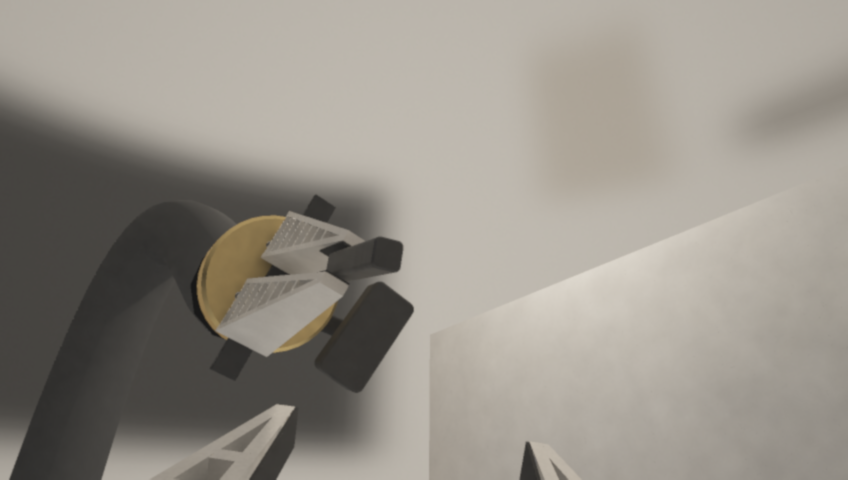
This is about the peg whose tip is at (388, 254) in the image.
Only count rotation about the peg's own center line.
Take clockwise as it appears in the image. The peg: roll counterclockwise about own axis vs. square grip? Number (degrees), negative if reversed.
+19.2

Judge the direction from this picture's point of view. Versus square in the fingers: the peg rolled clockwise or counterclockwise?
counterclockwise

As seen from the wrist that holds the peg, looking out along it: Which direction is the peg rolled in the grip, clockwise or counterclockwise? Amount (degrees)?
clockwise, 19.2°

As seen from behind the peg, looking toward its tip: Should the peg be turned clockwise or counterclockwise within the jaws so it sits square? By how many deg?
counterclockwise, 19.2°
